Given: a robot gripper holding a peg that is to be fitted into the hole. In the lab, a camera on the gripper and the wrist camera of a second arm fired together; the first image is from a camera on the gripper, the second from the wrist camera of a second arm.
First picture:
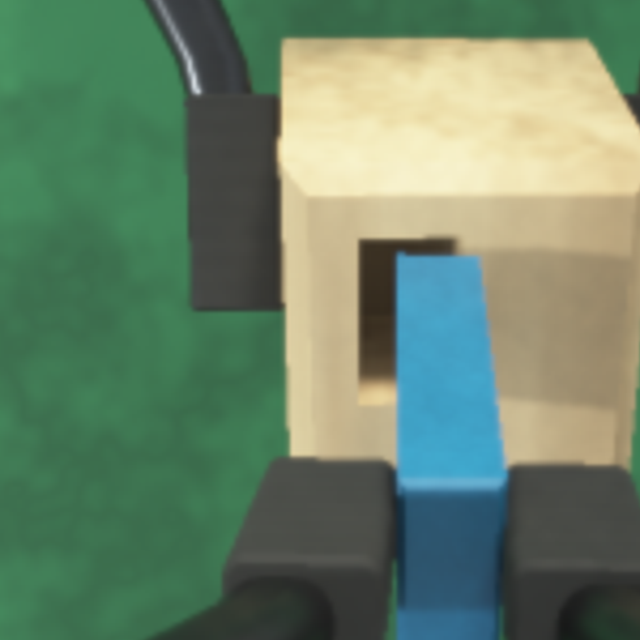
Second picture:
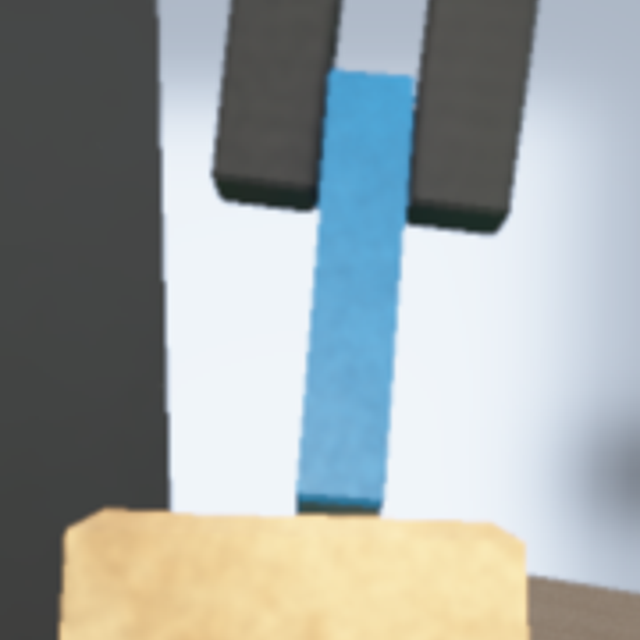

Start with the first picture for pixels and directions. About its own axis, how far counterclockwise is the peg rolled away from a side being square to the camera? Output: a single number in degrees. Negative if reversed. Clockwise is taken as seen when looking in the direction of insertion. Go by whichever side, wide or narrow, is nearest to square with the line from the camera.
-4

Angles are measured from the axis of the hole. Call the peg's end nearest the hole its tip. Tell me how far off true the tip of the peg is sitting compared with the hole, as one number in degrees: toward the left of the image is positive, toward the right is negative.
-3°

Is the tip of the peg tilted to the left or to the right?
The tip is tilted to the right.

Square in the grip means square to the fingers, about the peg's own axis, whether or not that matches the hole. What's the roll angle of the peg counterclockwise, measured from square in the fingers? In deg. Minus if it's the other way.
0

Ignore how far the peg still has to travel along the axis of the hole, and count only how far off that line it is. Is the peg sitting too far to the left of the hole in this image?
No

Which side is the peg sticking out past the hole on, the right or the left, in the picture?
right

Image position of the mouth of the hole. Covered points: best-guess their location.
(409, 323)

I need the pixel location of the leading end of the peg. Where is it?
(436, 329)

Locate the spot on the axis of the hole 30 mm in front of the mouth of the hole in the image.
(434, 493)

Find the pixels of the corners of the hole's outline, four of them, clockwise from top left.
(358, 238), (462, 237), (457, 402), (359, 404)

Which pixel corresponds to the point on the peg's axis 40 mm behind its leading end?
(450, 573)

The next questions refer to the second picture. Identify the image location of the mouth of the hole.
(361, 560)

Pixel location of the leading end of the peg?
(336, 526)

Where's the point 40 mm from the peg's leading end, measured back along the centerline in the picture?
(367, 121)

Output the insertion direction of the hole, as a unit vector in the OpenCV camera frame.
[-0.02, 0.98, -0.19]

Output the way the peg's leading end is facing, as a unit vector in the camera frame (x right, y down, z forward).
[-0.08, 0.98, -0.18]

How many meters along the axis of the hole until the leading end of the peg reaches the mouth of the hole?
0.0028 m

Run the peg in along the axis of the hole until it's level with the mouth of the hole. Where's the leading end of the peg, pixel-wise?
(335, 557)

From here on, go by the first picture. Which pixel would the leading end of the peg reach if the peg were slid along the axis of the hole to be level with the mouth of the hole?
(434, 316)
